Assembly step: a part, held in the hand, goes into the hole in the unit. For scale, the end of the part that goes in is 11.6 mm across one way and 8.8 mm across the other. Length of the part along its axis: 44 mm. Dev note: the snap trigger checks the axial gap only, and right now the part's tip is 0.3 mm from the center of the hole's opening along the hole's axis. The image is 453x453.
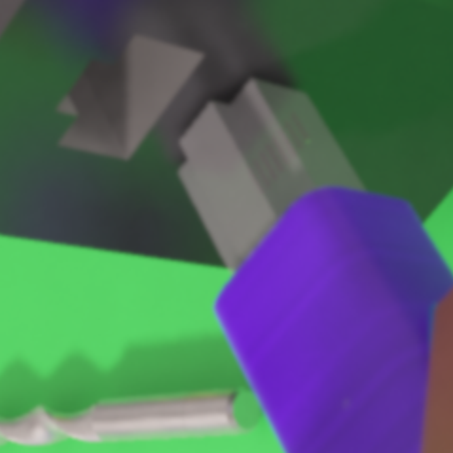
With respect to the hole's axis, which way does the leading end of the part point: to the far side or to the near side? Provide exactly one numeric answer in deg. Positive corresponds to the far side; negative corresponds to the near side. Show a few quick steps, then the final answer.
If it were straight, the part would be seen about 51° from end-on
It's seen about 52° from end-on
Its tail end leans 52 - 51 = 1° to the far side, so its leading end points to the near side
=> -1
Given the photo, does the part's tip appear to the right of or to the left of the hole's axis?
right
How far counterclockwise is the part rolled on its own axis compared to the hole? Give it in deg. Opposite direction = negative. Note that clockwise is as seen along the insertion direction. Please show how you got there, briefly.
Across its leading end, its midline runs from (205, 175) to (278, 84)
Matched to the hole, that would run from (205, 175) to (278, 84)
So it's rolled about 0°
=> 0
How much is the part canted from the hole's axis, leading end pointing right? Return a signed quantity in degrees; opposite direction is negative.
1
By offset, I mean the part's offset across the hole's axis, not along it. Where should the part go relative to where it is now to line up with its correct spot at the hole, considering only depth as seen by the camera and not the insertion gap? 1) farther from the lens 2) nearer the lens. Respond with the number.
2
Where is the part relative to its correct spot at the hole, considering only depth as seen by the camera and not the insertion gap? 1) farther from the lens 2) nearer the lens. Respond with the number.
1
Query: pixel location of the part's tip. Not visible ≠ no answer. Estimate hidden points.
(241, 130)
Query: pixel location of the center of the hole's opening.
(131, 99)
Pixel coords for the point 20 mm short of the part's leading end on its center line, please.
(337, 299)
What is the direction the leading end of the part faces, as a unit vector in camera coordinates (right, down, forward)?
[-0.46, -0.68, 0.57]
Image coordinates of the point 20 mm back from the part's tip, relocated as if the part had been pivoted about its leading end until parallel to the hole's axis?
(338, 295)
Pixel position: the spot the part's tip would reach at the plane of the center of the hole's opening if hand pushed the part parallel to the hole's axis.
(239, 128)
